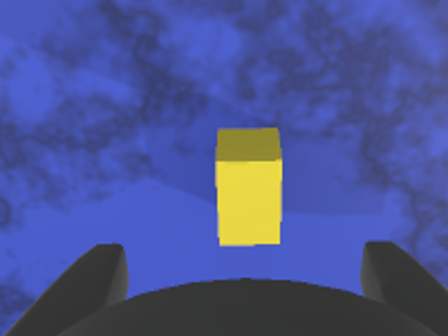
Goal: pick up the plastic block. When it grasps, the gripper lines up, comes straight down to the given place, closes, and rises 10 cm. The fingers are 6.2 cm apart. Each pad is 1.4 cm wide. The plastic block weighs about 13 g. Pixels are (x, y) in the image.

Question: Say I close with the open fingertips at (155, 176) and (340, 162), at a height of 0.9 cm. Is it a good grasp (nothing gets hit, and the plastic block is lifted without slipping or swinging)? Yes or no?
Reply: Yes
